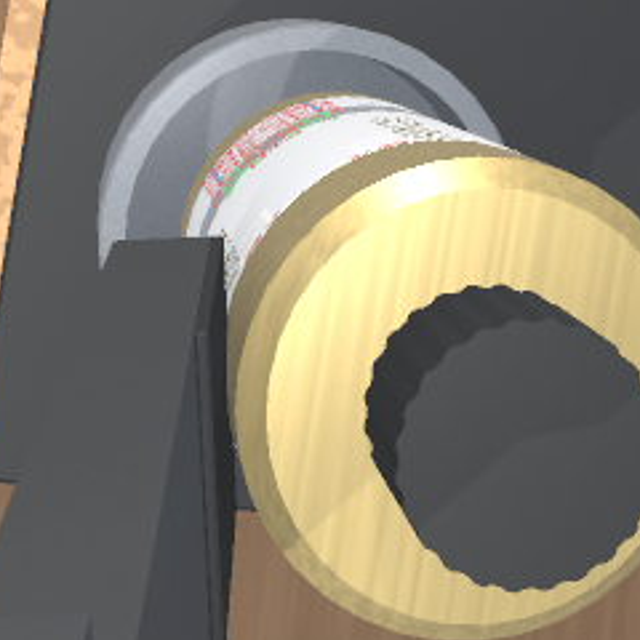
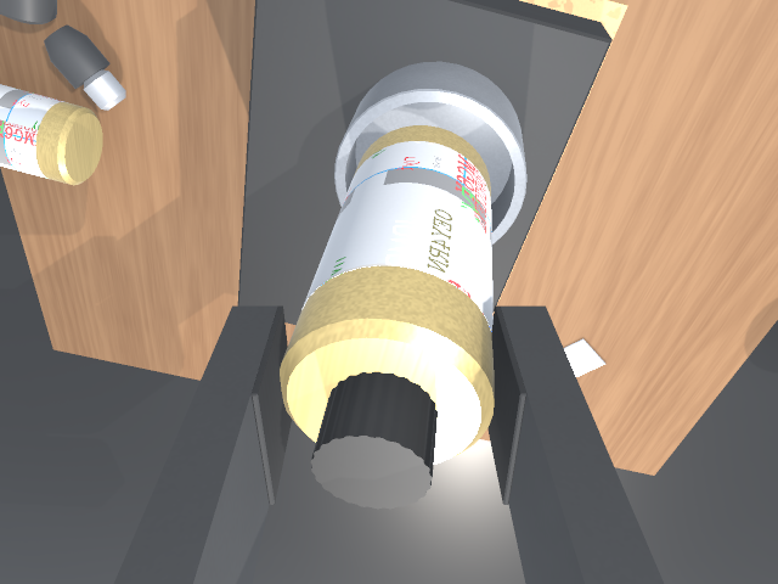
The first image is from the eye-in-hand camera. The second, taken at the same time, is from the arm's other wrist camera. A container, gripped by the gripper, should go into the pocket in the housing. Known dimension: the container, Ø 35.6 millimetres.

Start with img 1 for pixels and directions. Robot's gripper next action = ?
It's lined up and straight, so slide it straight in.
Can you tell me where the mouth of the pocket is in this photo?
(315, 238)
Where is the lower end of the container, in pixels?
(330, 240)
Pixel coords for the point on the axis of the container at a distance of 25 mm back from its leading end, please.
(365, 278)
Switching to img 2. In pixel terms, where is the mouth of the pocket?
(428, 185)
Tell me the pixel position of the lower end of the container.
(422, 187)
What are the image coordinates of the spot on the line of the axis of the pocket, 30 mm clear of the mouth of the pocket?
(418, 247)
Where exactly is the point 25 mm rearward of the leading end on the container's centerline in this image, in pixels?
(413, 238)
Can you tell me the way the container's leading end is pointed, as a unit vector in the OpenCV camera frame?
[0.13, -0.61, 0.78]
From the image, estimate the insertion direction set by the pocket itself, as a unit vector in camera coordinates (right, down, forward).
[0.13, -0.61, 0.78]
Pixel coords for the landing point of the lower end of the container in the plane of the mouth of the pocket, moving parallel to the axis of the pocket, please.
(422, 185)
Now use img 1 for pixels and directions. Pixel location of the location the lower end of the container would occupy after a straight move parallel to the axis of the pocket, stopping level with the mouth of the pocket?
(328, 238)
